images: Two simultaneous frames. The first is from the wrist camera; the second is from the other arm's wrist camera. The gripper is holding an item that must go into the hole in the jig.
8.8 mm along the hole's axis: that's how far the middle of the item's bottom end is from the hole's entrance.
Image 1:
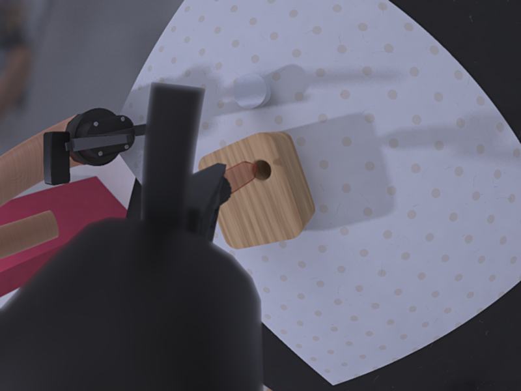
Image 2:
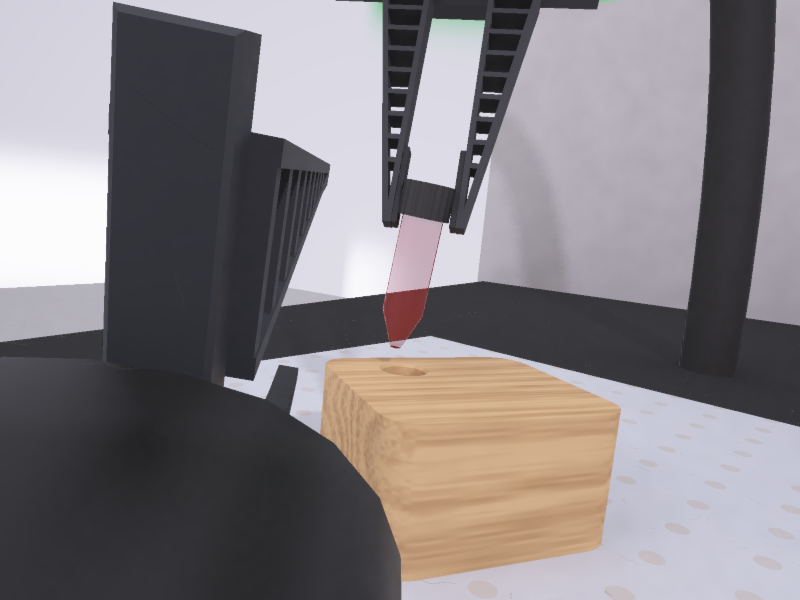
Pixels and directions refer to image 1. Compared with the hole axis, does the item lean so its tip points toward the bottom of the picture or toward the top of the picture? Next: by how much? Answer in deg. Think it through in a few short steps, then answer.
Tip at [254, 166]
30 mm back along its center line: [235, 178]
If it were straight, that would be at [235, 173]
The difference has a component of 4.2 px toward the bottom of the picture
At about 1.5 px/mm, that's 4.2 / 1.5 = 2.8 mm
Its back end leans asin(2.8 / 30) = 5° that way, so its tip points toward the top of the picture
Answer: Up, 5 degrees
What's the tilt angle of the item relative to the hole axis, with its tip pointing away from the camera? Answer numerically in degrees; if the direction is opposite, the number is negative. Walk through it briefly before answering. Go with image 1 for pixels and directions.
If it were straight, the item would be seen about 26° from end-on
It's seen about 31° from end-on
Its back end leans 31 - 26 = 5° further from the camera, so its tip points nearer to the camera
Answer: -5
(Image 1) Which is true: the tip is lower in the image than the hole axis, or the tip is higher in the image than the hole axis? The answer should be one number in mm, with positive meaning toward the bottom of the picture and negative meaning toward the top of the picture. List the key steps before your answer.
Tip at [254, 166], hole at [261, 170]
Gap along the axis ≈ 8.8 mm
Pushed straight in, it lands at [259, 165]
Its miss has a component of 5.7 px toward the top of the picture
Scale that way ≈ 1.25 px/mm
Offset = 5.7 / 1.25 = 4.6 mm
Answer: -4.6
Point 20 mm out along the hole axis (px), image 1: [250, 175]
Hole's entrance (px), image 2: [404, 369]
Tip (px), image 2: [395, 347]
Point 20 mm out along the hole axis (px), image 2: [409, 318]
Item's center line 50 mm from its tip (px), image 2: [422, 218]
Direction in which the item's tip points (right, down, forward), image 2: [-0.21, 0.97, 0.16]
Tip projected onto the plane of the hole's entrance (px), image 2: [392, 369]
